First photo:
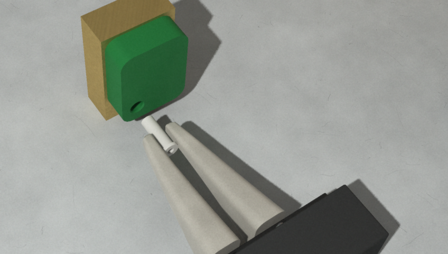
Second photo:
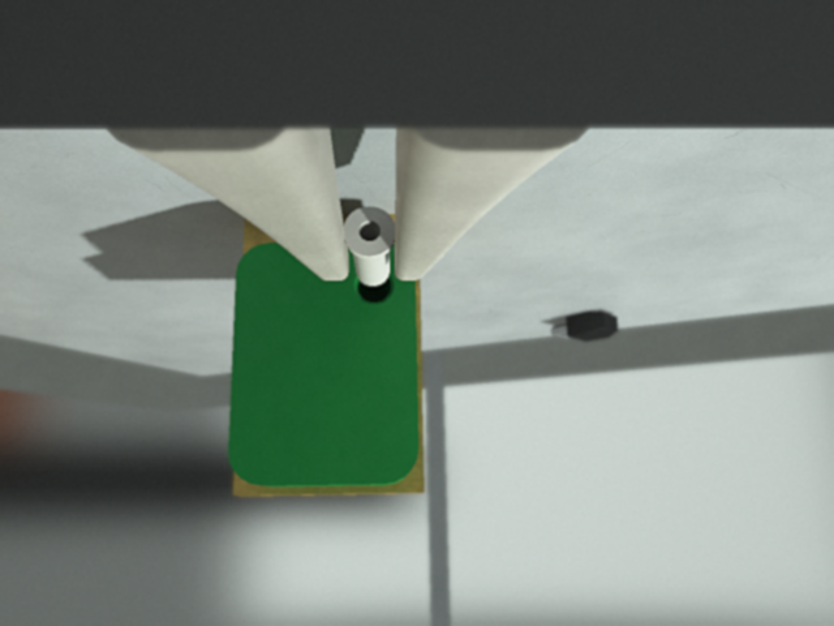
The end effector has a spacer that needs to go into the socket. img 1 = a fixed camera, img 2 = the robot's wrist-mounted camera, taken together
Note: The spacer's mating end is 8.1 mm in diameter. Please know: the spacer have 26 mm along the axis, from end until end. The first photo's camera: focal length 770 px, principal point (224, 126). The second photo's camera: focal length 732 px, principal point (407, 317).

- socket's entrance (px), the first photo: (137, 107)
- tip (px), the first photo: (146, 120)
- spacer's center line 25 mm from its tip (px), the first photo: (169, 149)
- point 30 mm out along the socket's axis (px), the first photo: (164, 142)
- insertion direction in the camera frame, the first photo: [-0.58, -0.70, 0.41]
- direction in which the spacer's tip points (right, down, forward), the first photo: [-0.58, -0.70, 0.41]
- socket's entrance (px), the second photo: (374, 285)
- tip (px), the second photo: (372, 269)
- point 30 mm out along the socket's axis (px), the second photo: (370, 245)
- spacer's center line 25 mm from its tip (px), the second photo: (369, 232)
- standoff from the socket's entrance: 10.8 mm
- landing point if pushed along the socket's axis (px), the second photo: (373, 282)
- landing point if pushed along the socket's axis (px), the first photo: (137, 107)
